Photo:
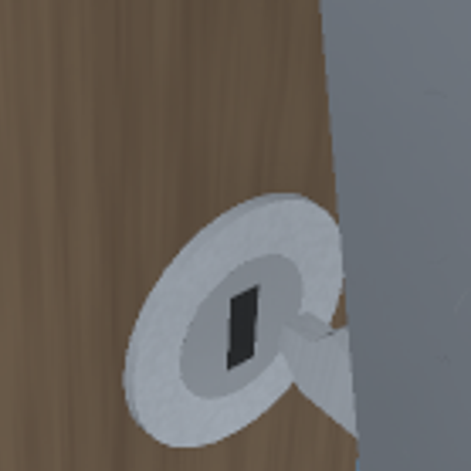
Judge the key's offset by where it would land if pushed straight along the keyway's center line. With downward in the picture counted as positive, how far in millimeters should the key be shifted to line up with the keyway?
+2.3 mm
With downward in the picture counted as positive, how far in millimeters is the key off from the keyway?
-2.3 mm
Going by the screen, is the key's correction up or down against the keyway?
The correction is down on the screen.
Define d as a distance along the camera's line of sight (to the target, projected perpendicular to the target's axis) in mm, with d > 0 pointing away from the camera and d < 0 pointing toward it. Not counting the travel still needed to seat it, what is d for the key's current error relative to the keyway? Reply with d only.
-2.7
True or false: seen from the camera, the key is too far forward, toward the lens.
True
